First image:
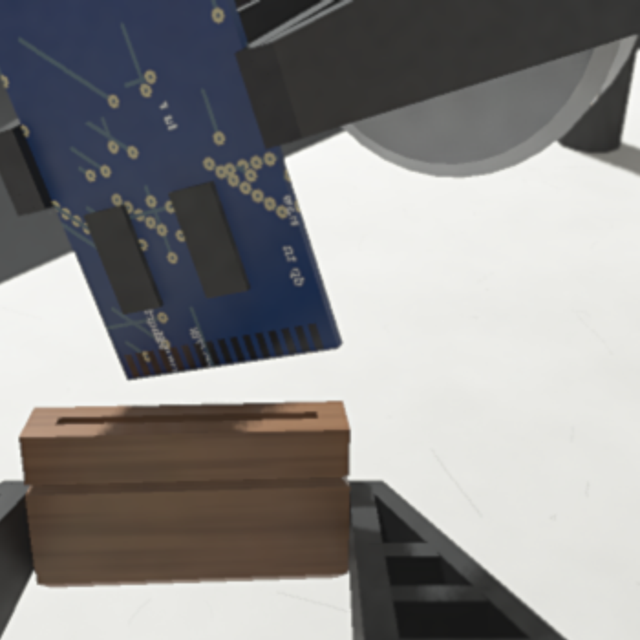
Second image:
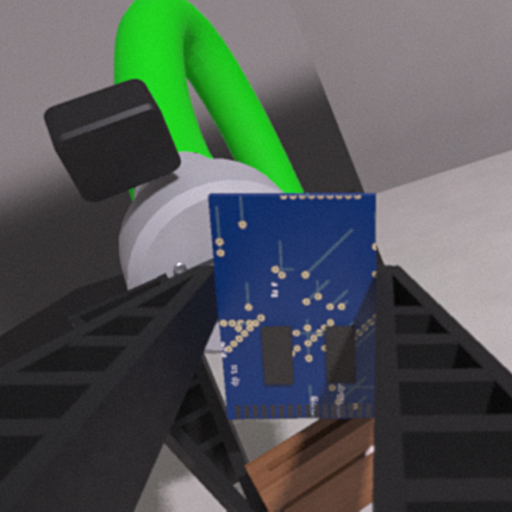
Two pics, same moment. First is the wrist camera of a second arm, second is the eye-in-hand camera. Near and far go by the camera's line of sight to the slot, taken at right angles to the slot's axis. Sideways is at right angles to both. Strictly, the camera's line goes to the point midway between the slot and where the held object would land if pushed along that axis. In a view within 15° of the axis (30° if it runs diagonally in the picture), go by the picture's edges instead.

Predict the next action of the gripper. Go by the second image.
Tilt the grasped circuit board's tail end 18° left, pivoting on its tip. Roll it 29° counterclockwise, as seen from its tail end. Move the grasped circuit board 5.7 mm right and 1.4 mm farther from the camera. Then slide it straight in.
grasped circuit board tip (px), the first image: (229, 364)
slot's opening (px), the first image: (188, 418)
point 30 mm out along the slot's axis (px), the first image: (177, 197)
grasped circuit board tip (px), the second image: (302, 417)
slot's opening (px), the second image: (333, 426)
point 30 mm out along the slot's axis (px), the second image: (291, 327)
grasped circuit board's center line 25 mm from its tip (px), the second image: (298, 320)
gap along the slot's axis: 7.6 mm
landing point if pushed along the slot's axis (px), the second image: (313, 440)
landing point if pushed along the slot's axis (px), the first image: (230, 416)
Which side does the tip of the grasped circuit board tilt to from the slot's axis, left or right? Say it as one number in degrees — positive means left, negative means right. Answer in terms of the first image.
-18
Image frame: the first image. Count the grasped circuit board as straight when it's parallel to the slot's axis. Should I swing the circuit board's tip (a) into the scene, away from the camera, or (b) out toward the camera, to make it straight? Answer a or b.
a
